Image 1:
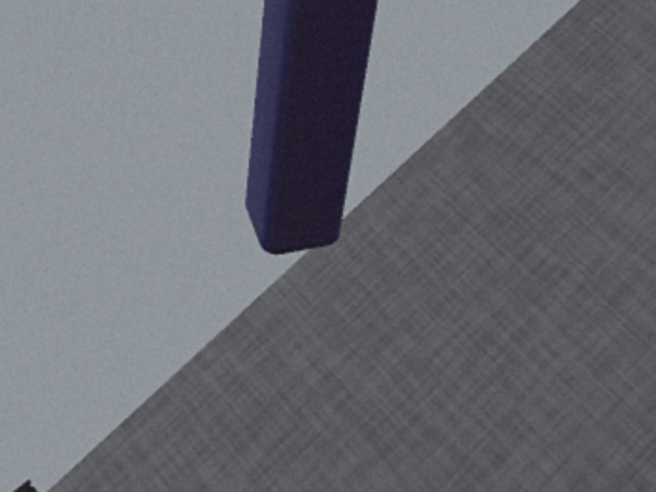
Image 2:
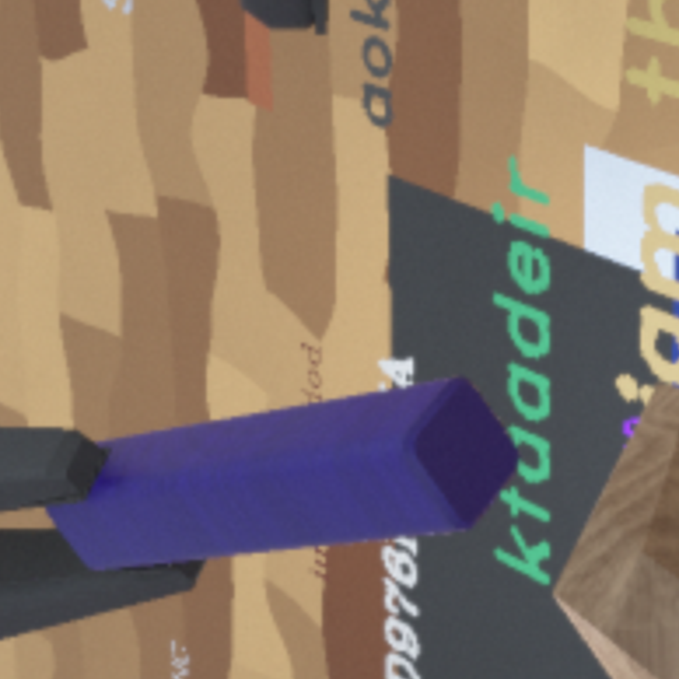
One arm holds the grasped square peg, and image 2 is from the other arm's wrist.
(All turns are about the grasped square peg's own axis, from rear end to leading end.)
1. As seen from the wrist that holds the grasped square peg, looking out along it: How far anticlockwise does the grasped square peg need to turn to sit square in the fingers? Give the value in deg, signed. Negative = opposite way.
-15
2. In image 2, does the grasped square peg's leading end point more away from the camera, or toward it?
toward
